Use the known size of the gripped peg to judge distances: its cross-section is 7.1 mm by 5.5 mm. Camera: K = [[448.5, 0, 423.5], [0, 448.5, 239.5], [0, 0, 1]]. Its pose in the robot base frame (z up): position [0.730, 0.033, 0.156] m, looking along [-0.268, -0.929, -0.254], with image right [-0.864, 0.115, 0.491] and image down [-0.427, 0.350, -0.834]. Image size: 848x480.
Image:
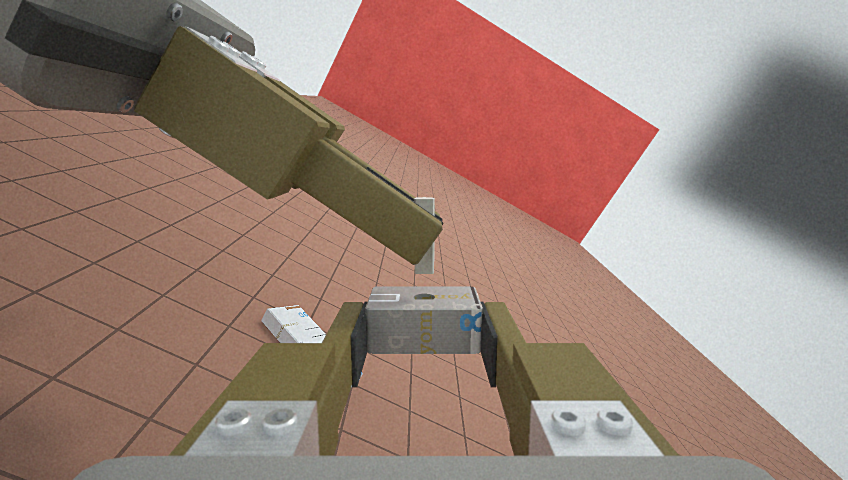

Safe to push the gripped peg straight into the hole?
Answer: Yes. It's lined up and straight, so slide it straight in.
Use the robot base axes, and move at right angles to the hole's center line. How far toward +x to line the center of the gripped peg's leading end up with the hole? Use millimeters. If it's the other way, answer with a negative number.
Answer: 0.0
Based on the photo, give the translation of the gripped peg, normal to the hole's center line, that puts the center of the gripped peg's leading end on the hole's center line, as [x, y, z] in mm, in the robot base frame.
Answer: [0.0, 0.0, 0.0]
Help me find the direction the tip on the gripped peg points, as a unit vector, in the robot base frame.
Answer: [-0.48, 0.14, -0.87]
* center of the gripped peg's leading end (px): x=424, y=272
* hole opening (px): x=424, y=297
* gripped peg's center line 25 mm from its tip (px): x=424, y=203
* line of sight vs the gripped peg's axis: 73 degrees
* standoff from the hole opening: 9.3 mm
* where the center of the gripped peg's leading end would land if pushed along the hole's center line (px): x=424, y=297
